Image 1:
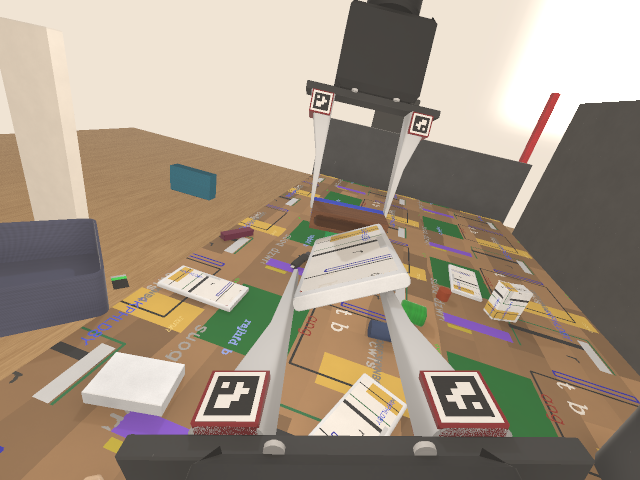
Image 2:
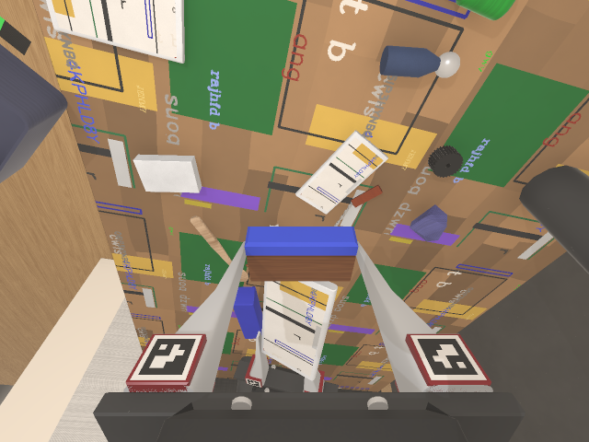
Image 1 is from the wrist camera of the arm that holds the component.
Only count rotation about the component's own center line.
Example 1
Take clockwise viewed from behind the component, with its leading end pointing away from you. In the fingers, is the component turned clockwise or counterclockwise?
counterclockwise
